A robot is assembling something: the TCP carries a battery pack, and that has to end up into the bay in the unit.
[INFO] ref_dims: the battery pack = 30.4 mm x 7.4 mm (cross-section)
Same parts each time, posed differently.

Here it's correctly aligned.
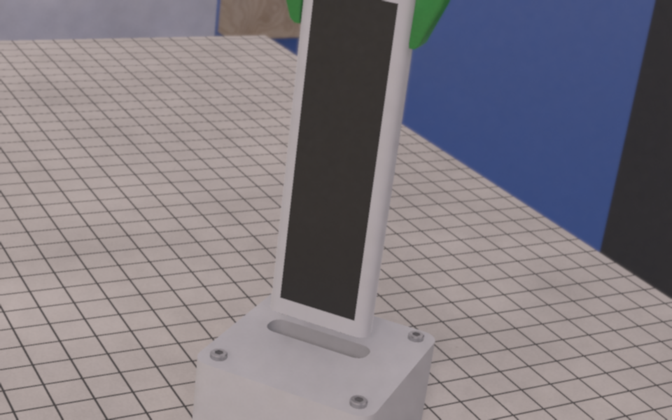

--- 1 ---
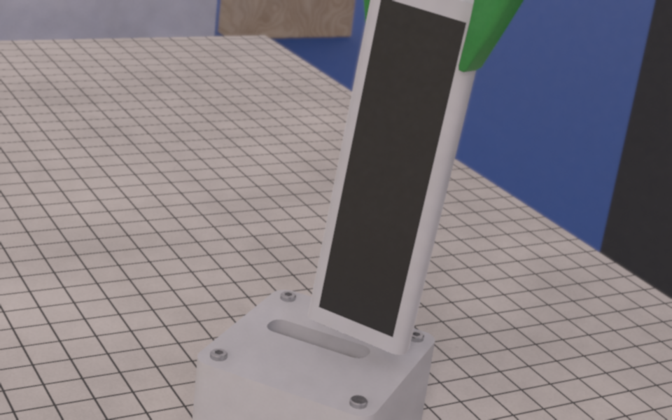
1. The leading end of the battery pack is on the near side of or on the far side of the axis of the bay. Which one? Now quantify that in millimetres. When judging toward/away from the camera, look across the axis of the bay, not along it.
Near side, 5.2 mm

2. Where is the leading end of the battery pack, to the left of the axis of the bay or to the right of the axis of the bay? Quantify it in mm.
Right, 10.9 mm

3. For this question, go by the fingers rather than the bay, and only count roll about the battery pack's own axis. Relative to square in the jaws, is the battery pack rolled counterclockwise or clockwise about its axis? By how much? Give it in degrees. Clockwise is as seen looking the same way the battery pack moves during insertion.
Counterclockwise, 19 deg
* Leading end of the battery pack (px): [357, 332]
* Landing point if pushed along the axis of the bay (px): [354, 352]

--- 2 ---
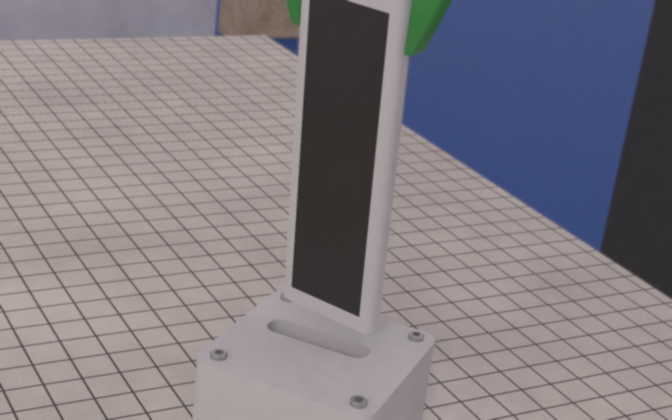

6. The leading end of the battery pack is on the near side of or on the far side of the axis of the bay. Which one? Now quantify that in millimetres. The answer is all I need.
Far side, 2.2 mm

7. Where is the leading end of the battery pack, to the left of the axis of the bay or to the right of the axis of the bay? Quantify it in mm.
Right, 2.7 mm

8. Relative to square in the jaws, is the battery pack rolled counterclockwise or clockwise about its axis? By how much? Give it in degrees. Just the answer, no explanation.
0 deg
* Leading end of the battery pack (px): [331, 310]
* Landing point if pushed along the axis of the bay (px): [327, 336]

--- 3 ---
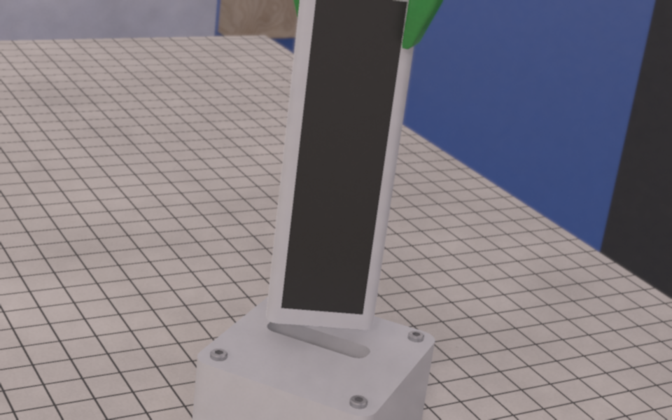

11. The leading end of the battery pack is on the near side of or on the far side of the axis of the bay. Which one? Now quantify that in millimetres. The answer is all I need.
Near side, 0.4 mm

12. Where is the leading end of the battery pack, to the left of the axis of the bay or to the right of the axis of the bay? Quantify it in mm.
Left, 0.2 mm

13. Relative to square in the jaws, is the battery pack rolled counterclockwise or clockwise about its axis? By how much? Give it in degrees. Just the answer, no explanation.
Counterclockwise, 27 deg
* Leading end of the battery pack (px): [319, 320]
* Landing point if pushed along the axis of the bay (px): [317, 339]

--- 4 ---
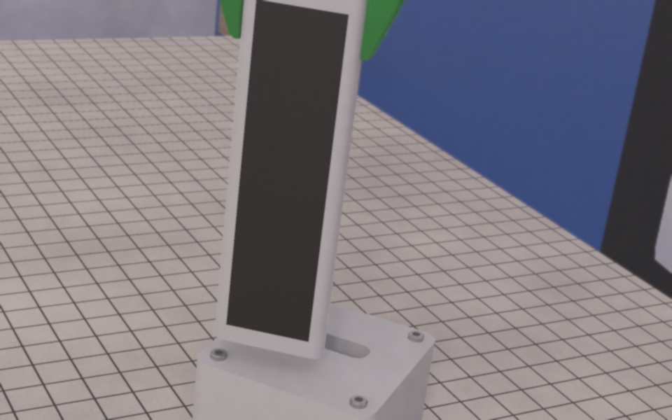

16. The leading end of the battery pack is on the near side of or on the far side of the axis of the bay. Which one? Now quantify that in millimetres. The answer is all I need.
Near side, 14.8 mm

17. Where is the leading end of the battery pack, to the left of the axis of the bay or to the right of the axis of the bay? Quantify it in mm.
Left, 13.4 mm

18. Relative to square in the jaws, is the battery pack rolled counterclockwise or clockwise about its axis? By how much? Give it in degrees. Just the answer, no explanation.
0 deg
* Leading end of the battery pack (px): [269, 343]
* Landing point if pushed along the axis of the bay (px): [267, 358]

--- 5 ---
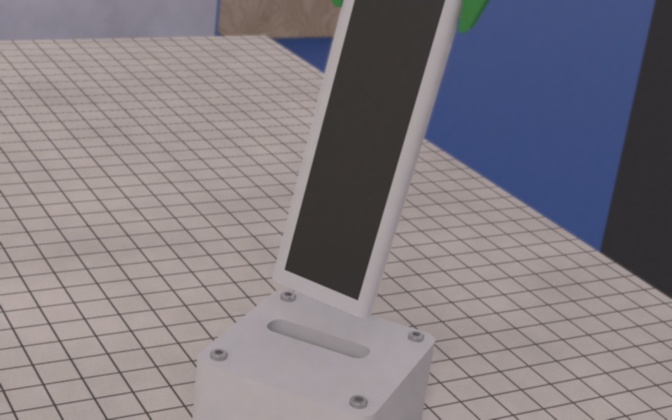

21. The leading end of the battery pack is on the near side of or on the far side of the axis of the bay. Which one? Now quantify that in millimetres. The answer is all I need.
Far side, 2.9 mm

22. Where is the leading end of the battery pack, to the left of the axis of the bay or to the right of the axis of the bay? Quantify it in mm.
Left, 0.5 mm
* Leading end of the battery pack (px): [321, 295]
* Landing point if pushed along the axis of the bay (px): [316, 333]

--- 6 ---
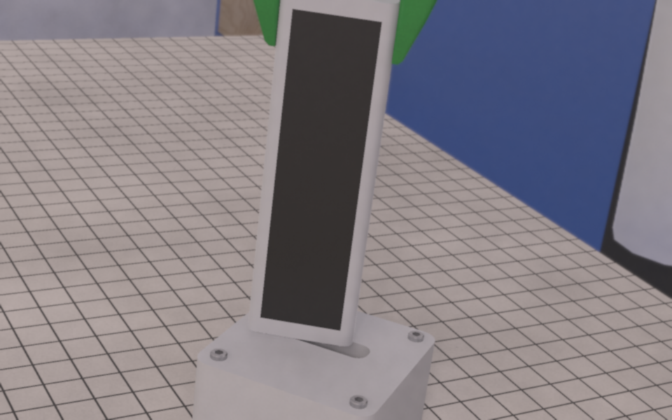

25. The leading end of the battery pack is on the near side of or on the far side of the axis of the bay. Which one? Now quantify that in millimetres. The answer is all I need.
Far side, 1.3 mm

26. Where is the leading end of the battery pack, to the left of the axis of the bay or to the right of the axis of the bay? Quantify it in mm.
Left, 5.2 mm

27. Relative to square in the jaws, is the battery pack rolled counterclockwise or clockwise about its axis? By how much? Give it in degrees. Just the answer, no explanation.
0 deg
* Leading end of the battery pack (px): [300, 333]
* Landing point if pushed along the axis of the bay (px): [300, 334]

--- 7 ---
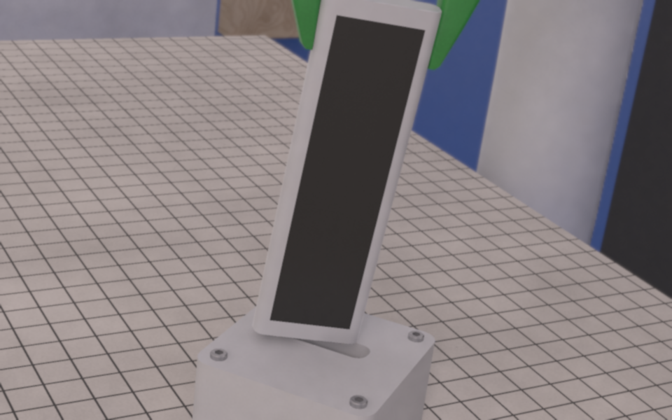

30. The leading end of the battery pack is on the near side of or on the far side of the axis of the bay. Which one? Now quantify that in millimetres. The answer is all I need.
Near side, 0.5 mm

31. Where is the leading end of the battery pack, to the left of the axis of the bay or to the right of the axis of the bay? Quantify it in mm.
Left, 3.9 mm

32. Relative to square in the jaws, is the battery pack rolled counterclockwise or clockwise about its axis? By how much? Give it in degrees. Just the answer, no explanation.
0 deg
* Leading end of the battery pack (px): [304, 332]
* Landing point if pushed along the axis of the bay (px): [304, 337]
